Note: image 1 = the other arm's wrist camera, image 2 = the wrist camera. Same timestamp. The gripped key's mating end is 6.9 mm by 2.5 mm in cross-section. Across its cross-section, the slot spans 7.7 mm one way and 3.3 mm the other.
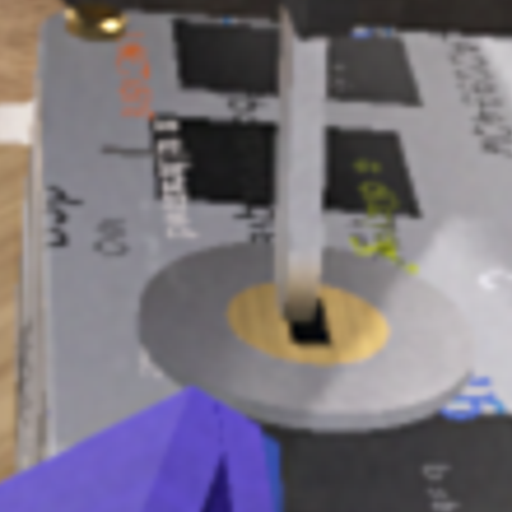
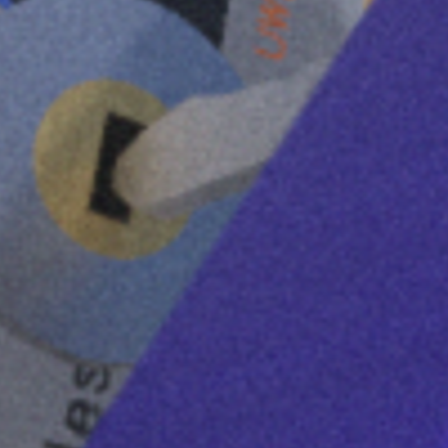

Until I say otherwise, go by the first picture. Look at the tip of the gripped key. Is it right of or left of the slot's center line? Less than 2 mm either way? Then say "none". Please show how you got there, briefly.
Tip at (295, 314), slot at (307, 322)
Gap along the axis ≈ 0.3 mm
Pushed straight in, it lands at (295, 317)
Its miss has a component of 12.7 px left
Scale that way ≈ 12.64 px/mm
Offset = 12.7 / 12.64 = 1.0 mm
Answer: none
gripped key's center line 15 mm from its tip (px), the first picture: (302, 142)
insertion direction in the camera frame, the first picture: [-0.08, 0.82, 0.56]
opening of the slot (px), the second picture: (117, 167)
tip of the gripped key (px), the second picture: (129, 178)
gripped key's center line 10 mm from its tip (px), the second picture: (221, 140)
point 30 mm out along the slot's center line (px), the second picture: (383, 17)
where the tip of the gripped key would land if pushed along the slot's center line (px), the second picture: (127, 179)

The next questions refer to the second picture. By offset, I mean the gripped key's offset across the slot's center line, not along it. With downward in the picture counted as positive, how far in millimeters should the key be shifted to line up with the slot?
-1.1 mm

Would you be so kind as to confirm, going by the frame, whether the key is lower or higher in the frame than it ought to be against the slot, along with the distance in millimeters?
Lower, 1.1 mm

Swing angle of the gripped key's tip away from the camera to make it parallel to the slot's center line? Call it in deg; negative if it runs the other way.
4

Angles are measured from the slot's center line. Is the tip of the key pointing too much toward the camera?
Yes
